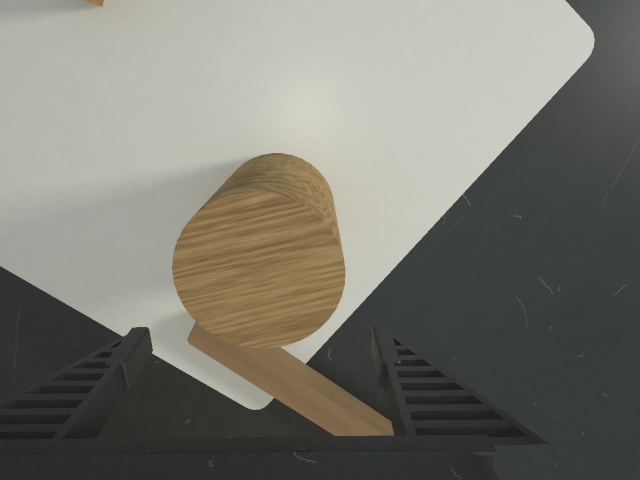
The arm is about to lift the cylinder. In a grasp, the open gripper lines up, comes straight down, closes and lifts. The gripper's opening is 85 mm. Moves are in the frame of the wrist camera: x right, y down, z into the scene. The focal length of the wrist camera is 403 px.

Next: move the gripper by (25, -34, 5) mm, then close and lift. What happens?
A finger hits the cylinder on the way in.
